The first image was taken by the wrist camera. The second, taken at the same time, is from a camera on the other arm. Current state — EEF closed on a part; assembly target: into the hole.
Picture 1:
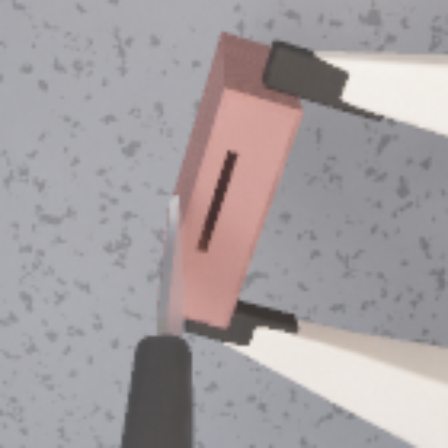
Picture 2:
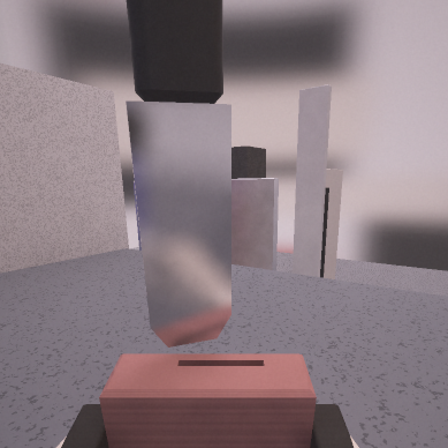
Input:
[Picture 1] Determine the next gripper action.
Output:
Twist the part 19° clockwise, as seen from its back end. Move the part 8.7 mm right and 7.1 mm to the near side. Then push it straight in.

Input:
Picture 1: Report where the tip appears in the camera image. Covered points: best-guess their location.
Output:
(178, 234)

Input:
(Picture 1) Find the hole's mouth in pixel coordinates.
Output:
(216, 203)

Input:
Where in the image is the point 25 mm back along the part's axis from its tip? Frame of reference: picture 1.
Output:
(174, 279)

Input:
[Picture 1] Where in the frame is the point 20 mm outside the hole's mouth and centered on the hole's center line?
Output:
(217, 235)

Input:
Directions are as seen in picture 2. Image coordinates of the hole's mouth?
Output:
(221, 363)

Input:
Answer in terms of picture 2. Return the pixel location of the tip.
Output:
(192, 342)

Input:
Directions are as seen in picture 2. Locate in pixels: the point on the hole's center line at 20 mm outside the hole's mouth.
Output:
(220, 303)

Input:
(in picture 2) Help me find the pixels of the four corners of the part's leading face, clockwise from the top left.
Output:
(167, 345), (216, 337), (216, 338), (168, 347)

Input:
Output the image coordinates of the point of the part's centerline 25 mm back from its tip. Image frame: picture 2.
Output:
(188, 268)

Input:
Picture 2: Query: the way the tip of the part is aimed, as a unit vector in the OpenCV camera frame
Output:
[0.00, 0.92, 0.38]

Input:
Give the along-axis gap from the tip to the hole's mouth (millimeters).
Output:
2.9

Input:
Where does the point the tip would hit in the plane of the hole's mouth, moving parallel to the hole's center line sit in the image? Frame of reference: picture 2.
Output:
(193, 349)

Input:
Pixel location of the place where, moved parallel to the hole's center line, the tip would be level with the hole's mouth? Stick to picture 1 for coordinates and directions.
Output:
(179, 229)

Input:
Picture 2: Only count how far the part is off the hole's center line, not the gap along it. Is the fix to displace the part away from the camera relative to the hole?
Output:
No

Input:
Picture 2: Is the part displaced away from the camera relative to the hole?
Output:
Yes
